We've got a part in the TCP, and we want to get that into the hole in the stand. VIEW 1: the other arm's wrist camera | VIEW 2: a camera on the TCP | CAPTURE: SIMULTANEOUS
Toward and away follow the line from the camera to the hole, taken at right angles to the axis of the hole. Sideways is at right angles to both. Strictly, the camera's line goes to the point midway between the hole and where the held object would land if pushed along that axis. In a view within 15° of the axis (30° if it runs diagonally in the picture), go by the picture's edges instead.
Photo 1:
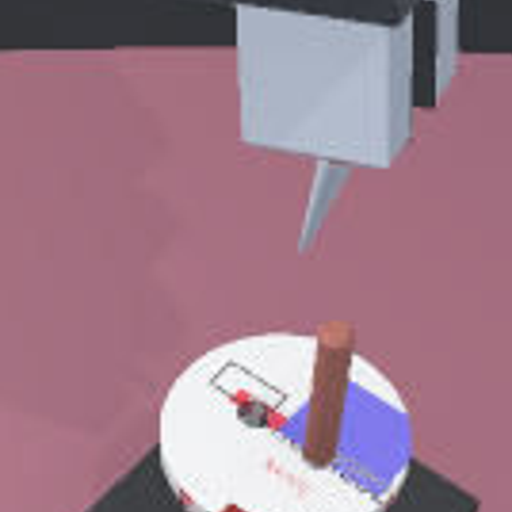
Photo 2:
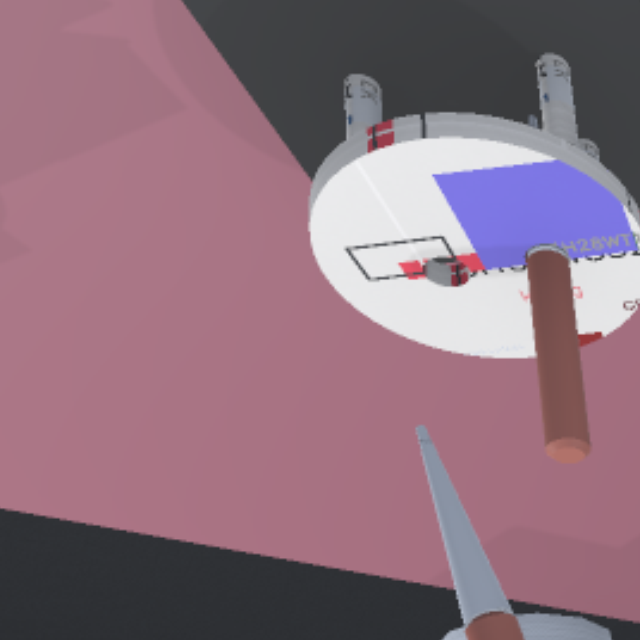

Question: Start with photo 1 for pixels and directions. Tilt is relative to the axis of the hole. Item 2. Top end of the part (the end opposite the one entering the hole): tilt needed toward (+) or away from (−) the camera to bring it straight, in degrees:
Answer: -10°
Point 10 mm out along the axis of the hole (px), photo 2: [450, 323]
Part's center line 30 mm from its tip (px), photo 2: [488, 618]

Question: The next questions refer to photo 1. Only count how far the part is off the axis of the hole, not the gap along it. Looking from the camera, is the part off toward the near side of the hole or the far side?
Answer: Far side

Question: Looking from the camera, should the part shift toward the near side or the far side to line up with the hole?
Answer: Near side
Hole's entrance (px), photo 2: [446, 272]
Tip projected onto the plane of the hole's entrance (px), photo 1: [288, 376]
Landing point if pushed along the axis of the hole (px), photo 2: [408, 218]
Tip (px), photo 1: [302, 250]
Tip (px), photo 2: [420, 427]
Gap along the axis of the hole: 36 mm

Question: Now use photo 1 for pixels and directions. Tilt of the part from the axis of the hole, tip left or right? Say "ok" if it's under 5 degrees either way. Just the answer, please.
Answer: Left

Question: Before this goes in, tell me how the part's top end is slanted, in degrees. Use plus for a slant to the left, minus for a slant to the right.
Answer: -8°
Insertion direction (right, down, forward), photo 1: [-0.03, 0.55, 0.84]

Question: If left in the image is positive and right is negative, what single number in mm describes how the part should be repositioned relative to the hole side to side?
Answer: +6 mm

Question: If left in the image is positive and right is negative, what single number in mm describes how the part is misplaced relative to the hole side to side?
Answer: -6 mm
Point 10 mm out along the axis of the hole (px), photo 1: [257, 381]
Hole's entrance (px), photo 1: [254, 413]

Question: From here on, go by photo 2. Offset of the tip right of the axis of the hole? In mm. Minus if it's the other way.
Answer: -5

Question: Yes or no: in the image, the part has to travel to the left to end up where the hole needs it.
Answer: No
